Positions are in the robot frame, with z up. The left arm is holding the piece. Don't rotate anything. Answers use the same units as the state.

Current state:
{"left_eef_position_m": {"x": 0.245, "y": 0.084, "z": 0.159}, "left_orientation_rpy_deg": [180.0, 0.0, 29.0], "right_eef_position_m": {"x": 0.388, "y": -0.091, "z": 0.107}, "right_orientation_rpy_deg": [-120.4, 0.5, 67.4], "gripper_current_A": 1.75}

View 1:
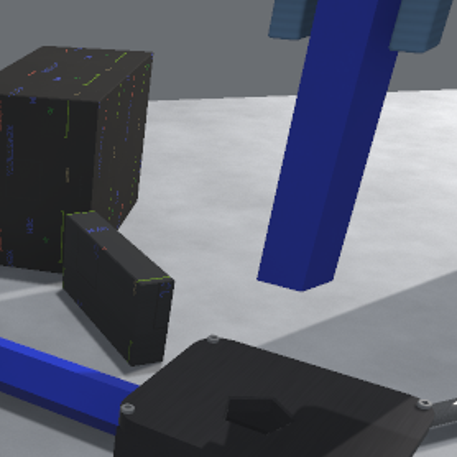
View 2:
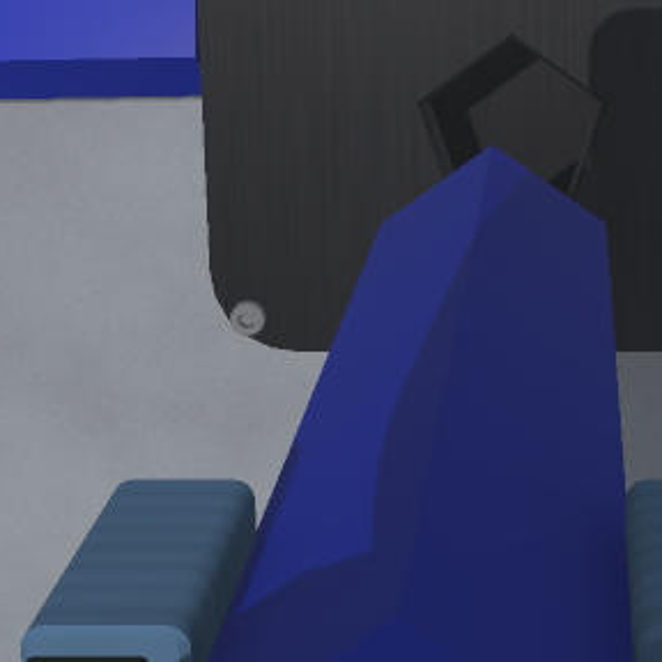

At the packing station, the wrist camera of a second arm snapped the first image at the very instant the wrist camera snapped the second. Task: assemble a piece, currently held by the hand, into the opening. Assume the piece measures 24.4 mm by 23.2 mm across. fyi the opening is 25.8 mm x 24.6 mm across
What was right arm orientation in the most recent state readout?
[-120.4, 0.5, 67.4]
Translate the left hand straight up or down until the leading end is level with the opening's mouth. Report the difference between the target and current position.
{"x": 0.000, "y": 0.000, "z": -0.053}
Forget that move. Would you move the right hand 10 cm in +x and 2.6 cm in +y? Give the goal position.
{"x": 0.488, "y": -0.065, "z": 0.107}
